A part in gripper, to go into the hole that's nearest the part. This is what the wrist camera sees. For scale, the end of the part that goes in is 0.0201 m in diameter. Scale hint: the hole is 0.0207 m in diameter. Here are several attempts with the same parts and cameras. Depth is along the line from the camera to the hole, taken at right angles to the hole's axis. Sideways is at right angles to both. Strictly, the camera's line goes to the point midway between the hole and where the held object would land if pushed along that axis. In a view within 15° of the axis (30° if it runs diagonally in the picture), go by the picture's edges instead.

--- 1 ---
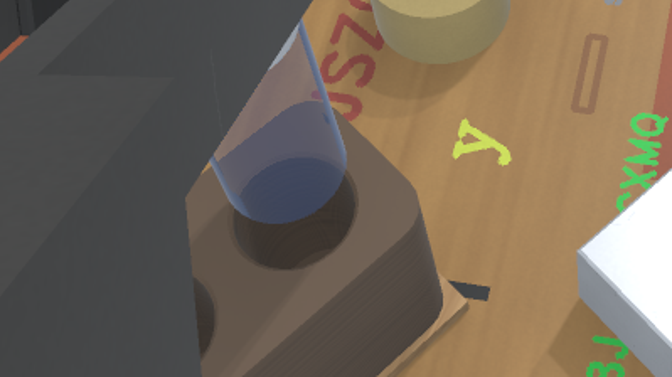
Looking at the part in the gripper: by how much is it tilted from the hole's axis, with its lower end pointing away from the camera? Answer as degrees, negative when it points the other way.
0

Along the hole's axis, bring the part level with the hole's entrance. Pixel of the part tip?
[298, 199]

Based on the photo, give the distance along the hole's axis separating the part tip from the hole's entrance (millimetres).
11

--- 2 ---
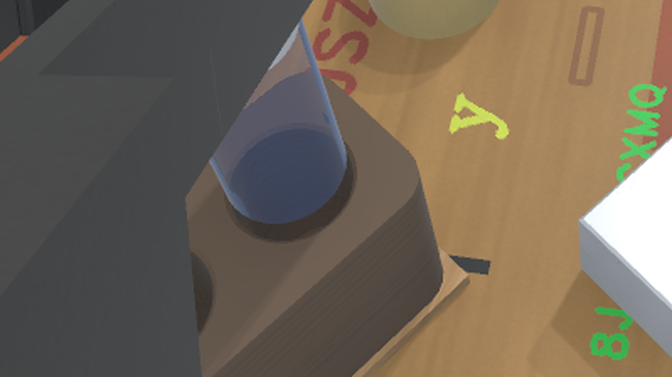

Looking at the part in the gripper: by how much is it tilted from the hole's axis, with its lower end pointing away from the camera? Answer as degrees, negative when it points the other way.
0

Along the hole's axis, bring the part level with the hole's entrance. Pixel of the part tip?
[290, 181]

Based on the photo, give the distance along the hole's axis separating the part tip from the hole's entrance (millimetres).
4

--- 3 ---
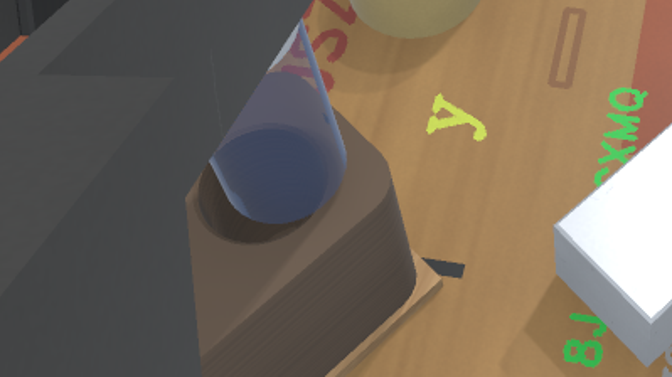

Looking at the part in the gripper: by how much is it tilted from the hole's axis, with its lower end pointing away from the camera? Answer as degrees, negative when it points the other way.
-1

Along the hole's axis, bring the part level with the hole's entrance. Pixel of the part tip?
[287, 173]

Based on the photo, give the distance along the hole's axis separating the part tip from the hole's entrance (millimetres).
1
